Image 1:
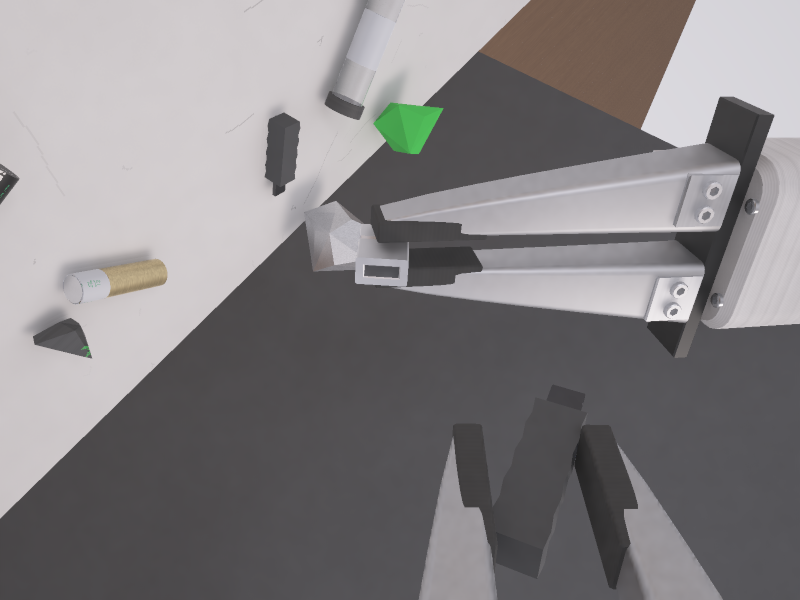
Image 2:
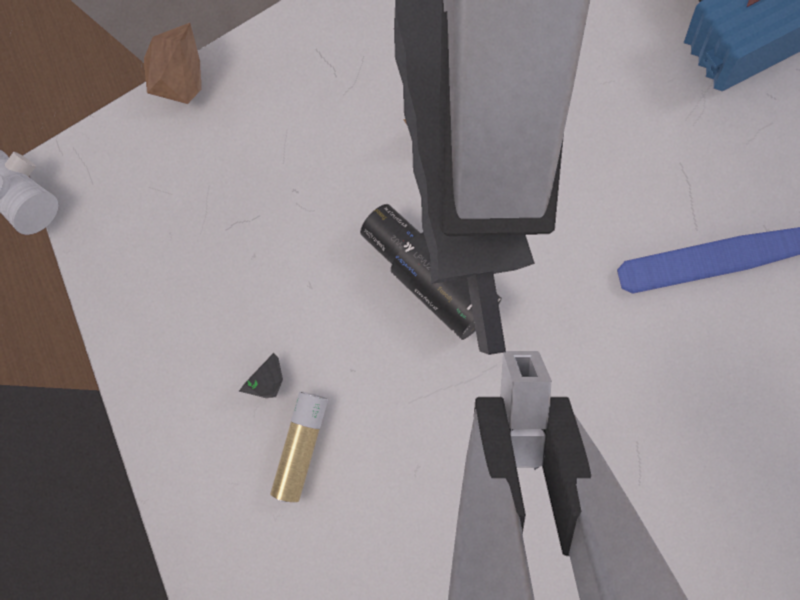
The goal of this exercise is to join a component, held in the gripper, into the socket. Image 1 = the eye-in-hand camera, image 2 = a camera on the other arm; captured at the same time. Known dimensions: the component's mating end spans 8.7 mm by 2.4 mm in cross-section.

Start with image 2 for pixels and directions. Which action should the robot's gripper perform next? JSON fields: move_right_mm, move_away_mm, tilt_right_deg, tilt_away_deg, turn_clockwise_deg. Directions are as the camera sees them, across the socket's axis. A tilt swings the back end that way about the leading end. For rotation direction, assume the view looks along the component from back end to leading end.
{"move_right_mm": 6.0, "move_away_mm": 53.1, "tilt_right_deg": 13, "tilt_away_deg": -21, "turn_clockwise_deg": 4}
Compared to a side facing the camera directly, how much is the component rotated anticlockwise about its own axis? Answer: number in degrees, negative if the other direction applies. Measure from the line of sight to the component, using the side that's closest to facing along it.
9
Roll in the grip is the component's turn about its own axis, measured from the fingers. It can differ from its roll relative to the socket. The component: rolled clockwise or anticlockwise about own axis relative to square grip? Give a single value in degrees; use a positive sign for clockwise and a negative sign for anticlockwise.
-2
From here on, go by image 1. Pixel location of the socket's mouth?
[381, 272]
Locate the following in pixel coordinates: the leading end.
[568, 392]
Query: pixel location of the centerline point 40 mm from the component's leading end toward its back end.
[525, 516]
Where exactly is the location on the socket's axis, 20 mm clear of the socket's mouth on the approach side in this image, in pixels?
[378, 309]
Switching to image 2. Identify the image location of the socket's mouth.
[526, 365]
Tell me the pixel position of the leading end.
[492, 352]
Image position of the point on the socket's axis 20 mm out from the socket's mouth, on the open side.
[533, 284]
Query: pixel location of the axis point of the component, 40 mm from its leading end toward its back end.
[446, 71]
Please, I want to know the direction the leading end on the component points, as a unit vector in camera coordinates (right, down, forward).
[0.16, 0.99, -0.02]
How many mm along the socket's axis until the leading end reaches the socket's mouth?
29.3 mm
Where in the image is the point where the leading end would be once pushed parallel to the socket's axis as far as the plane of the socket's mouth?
[482, 519]
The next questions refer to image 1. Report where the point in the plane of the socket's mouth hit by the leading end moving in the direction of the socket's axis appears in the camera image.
[548, 329]
